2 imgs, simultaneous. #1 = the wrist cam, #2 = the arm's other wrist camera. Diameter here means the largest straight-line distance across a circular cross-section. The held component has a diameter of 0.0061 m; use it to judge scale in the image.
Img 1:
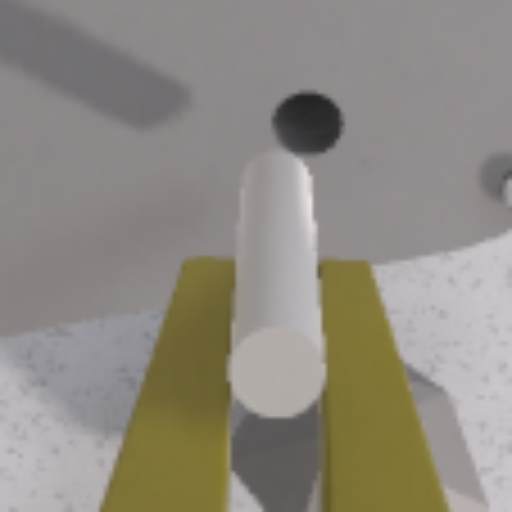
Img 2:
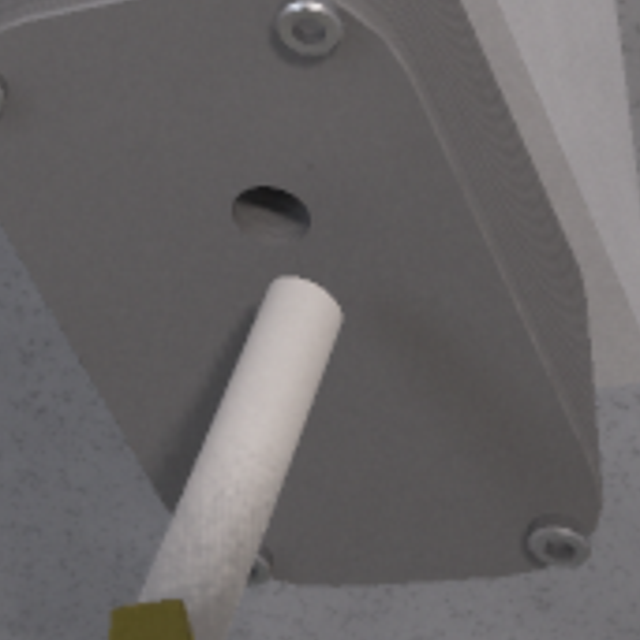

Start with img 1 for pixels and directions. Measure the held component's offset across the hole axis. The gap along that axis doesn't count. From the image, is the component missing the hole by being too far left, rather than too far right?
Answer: Yes
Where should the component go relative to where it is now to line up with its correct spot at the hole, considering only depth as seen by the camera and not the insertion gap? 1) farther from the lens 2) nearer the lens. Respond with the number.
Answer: 2
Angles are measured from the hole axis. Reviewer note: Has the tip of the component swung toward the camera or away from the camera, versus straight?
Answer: The tip has swung 13.7° away from the camera.
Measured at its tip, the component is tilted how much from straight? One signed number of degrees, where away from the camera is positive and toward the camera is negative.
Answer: +13.7°
